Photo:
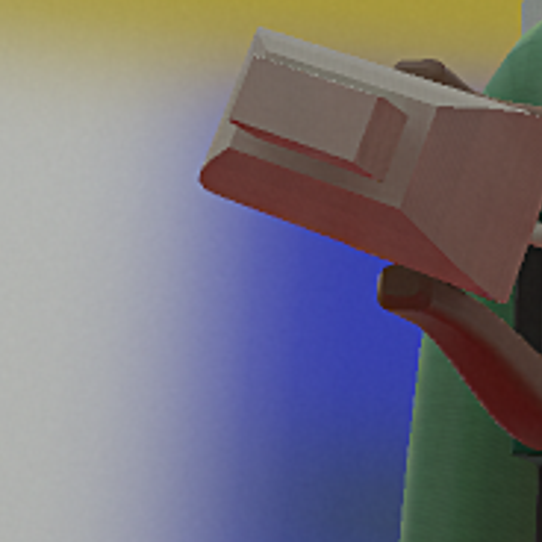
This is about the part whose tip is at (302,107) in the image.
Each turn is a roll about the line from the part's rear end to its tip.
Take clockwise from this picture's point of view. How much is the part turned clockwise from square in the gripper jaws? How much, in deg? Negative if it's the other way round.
18
